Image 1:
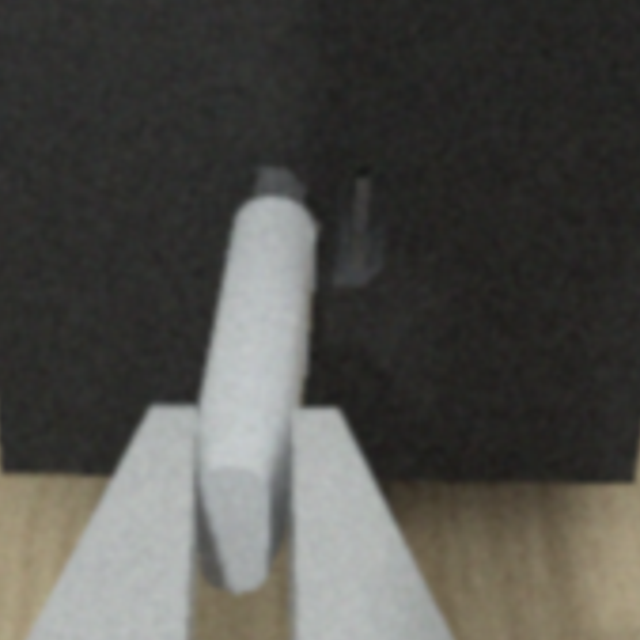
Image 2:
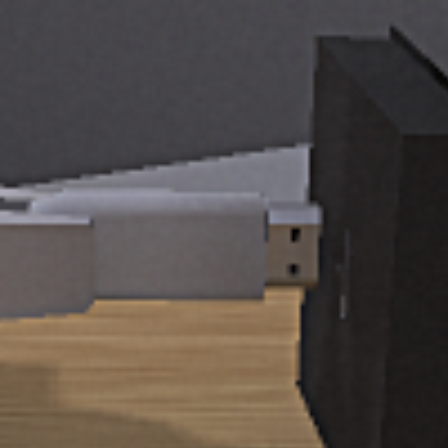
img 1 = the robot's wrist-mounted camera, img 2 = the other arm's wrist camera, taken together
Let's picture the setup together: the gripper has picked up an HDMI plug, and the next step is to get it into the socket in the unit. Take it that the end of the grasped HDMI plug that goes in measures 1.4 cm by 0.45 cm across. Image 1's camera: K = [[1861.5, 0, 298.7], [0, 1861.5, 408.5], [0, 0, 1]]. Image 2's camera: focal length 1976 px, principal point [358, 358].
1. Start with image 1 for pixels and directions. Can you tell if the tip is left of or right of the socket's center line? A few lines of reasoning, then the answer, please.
Tip at [281, 225], socket at [360, 227]
Gap along the axis ≈ 3.2 mm
Pushed straight in, it lands at [280, 209]
Its miss has a component of 78.5 px left
Scale that way ≈ 9.51 px/mm
Offset = 78.5 / 9.51 = 8.3 mm
Answer: left
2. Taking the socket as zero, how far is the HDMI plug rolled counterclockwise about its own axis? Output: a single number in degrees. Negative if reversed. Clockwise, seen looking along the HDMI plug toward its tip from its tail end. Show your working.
Across its tip, its midline runs from [259, 224] to [302, 227]
Matched to the socket, that would run from [259, 224] to [302, 227]
So it's rolled about 0°
Answer: 0
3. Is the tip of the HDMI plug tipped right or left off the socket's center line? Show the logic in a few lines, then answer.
Tip at [281, 225]
30 mm back along its center line: [253, 402]
If it were straight, that would be at [284, 397]
The difference has a component of 30.9 px left
At about 11.03 px/mm, that's 30.9 / 11.03 = 2.8 mm
Its tail end leans asin(2.8 / 30) = 5° that way, so its tip points right
Answer: right
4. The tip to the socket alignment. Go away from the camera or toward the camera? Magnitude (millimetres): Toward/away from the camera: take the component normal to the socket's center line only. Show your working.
Image 1: tip at [281, 225], socket at [360, 227]
Image 2: tip at [319, 248], socket at [346, 275]
Let g be the gap along the axis, d the offset away from image 1's camera, and s the offset to the right in image 1
s ≈ -8.3 mm
In image 1 it looks -0.9 mm out along the axis: 0.52 g + 0.85 d + 0.03 s = -0.9
In image 2 it looks 4.5 mm out along the axis: 0.98 g + 0.04 d - 0.19 s = 4.5
Solving: g = 3.1 mm, d = -2.7 mm
Answer: 2.7 mm away
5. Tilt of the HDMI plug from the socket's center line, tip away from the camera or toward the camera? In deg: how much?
1 deg toward
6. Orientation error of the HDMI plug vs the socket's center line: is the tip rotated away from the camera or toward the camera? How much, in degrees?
1 deg toward
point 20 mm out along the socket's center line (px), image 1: [369, 335]
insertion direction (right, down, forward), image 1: [-0.02, -0.60, 0.80]
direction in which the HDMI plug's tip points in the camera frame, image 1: [0.08, -0.61, 0.79]
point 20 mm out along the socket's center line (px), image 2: [224, 274]
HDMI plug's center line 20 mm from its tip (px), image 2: [198, 247]
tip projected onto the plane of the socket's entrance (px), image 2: [337, 248]
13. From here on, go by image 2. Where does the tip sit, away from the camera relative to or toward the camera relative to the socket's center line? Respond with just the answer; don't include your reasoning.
away
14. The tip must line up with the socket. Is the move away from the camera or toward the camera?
toward
